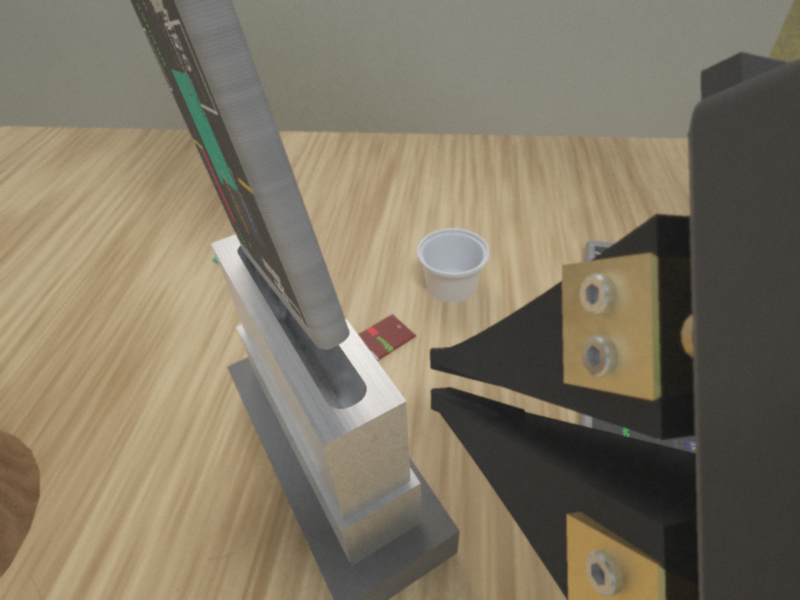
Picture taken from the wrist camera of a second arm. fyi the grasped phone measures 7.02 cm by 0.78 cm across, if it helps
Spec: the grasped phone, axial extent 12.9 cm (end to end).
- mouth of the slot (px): (293, 309)
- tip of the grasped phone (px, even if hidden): (287, 284)
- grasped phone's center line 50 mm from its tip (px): (205, 87)
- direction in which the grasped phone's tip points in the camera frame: [0.23, 0.81, 0.54]
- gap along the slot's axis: 9 mm
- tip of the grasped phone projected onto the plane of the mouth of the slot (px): (293, 309)

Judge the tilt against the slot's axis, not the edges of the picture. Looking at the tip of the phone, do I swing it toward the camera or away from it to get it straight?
Away

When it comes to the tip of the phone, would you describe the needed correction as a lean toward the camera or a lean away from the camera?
Away

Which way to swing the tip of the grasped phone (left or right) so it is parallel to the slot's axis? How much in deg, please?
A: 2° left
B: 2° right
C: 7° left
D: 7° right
C
